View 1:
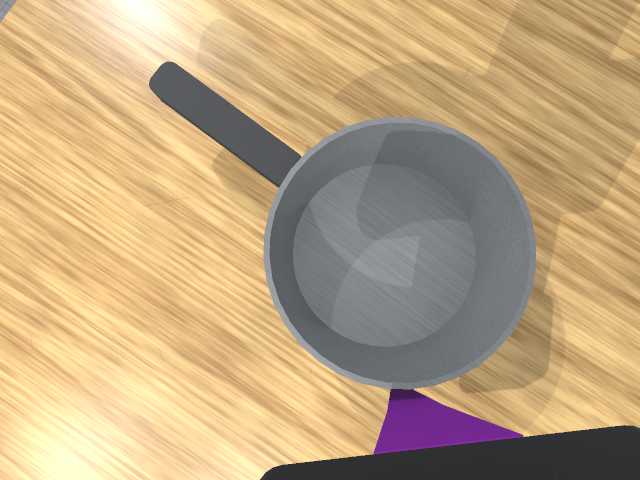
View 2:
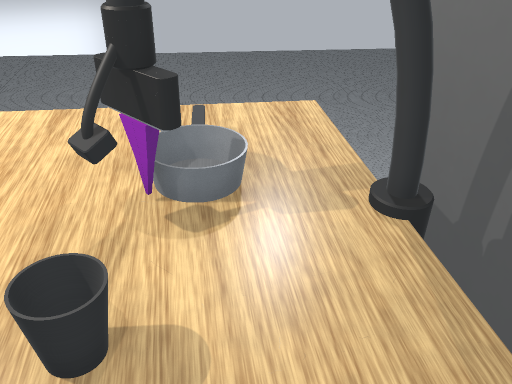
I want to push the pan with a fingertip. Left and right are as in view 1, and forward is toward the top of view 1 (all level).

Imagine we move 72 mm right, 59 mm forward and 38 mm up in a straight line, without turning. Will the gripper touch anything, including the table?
Yes
